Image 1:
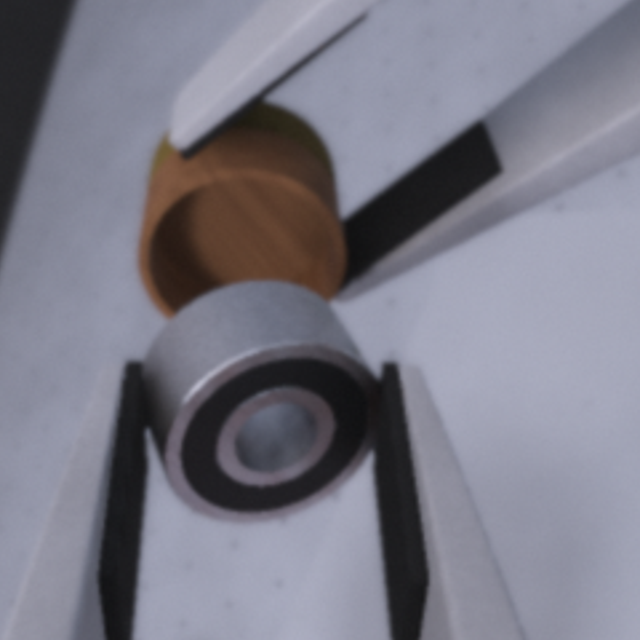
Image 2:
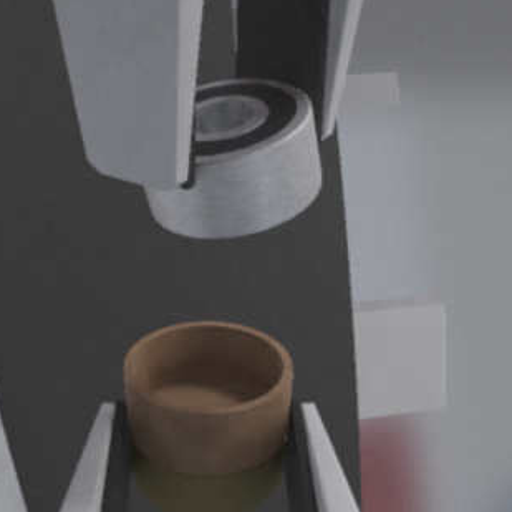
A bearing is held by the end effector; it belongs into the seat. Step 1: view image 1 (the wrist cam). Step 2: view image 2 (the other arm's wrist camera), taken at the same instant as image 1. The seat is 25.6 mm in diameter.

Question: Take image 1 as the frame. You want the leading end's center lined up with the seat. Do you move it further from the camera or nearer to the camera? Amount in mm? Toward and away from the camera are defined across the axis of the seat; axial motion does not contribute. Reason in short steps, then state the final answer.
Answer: Image 1: leading end at (244, 374), seat at (241, 261)
Image 2: leading end at (235, 186), seat at (208, 363)
Let g be the gap along the axis, d the offset away from image 1's camera, and s the offset to the right in image 1
s ≈ 0.6 mm
In image 1 it looks 12.6 mm out along the axis: 0.52 g + 0.85 d = 12.6
In image 2 it looks 25.4 mm out along the axis: 0.84 g + 0.36 d - 0.4 s = 25.4
Solving: g = 32.8 mm, d = -5.2 mm
Answer: further, 5.2 mm

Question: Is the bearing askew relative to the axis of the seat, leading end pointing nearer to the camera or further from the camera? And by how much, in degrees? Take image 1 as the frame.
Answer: nearer, 1°

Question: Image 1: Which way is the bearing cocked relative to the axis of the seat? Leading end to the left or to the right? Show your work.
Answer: Leading end at (244, 374)
10 mm back along its center line: (272, 429)
If it were straight, that would be at (243, 431)
The difference has a component of 28.2 px to the right
At about 9.44 px/mm, that's 28.2 / 9.44 = 3.0 mm
Its rear end leans asin(3.0 / 10) = 17° that way, so its leading end points to the left
Answer: left

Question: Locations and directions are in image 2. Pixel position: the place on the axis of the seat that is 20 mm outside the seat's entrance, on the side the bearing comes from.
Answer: (209, 255)

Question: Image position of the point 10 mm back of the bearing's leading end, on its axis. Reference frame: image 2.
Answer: (221, 126)

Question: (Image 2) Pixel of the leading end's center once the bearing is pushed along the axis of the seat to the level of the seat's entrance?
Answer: (230, 376)

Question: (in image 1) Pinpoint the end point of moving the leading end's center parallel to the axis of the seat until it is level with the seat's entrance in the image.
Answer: (246, 226)

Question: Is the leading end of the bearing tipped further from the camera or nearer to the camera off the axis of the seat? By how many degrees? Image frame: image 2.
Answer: further, 13°

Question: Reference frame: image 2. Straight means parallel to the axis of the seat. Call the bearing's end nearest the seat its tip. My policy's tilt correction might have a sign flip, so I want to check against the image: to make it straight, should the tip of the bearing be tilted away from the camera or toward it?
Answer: The tip should be tilted toward the camera.

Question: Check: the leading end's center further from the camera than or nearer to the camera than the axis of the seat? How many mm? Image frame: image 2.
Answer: nearer, 4.0 mm

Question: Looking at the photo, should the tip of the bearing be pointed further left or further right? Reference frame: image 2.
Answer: It should be pointed further left.
